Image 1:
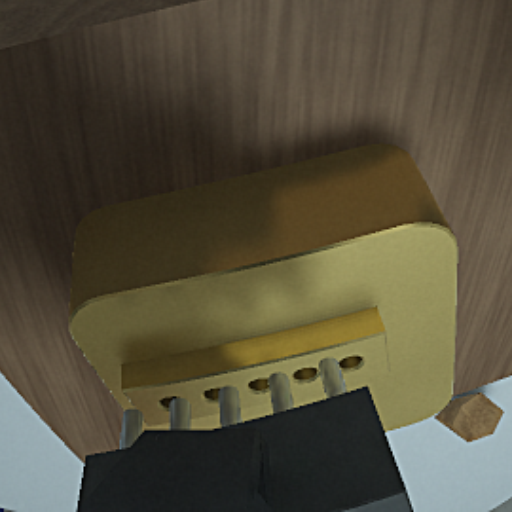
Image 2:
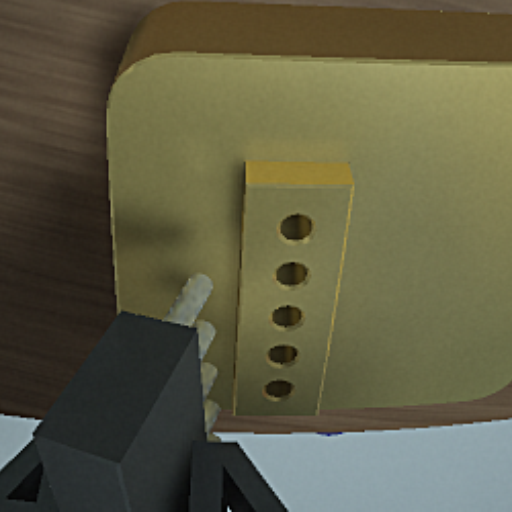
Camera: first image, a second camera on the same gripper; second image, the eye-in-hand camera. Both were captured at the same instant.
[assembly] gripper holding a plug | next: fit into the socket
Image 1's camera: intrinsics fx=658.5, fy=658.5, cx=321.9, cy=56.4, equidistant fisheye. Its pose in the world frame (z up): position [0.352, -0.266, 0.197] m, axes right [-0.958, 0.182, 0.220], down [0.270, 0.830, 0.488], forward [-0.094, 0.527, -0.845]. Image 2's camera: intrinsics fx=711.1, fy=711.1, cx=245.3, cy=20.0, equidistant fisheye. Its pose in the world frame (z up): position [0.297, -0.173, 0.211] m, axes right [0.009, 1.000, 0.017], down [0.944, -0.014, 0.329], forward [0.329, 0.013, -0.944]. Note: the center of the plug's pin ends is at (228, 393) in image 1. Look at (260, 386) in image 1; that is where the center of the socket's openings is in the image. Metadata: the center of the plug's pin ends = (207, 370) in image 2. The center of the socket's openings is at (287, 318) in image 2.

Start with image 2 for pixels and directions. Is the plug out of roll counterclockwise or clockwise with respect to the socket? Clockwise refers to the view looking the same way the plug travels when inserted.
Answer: Counterclockwise
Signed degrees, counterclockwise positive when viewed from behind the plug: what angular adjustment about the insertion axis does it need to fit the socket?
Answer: -4
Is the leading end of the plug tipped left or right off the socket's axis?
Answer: Right
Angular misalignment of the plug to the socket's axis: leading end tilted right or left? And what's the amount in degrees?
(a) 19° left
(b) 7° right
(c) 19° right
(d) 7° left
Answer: c
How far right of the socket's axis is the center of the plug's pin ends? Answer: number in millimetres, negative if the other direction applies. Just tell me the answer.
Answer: -11.3
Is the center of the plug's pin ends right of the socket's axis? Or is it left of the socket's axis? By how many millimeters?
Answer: Left, 11.3 mm
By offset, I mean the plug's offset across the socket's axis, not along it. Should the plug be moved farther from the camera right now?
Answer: No
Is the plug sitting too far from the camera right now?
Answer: Yes
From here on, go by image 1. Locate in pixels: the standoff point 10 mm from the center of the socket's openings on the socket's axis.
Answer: (270, 435)
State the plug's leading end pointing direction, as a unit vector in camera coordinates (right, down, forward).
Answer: [-0.16, -0.20, 0.97]
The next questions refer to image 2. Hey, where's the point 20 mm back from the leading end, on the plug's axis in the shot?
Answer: (149, 479)
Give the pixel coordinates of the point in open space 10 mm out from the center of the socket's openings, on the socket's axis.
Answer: (291, 369)
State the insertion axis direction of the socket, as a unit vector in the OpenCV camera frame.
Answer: [-0.02, -0.33, 0.94]
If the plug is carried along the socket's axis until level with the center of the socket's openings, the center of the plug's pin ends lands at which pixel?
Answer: (208, 336)
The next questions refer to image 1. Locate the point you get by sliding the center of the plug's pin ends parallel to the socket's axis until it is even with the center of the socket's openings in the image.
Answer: (223, 358)
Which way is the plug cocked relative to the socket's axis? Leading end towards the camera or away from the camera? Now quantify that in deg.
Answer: Away, 18°
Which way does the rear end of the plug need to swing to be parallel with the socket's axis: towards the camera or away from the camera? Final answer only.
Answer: Away
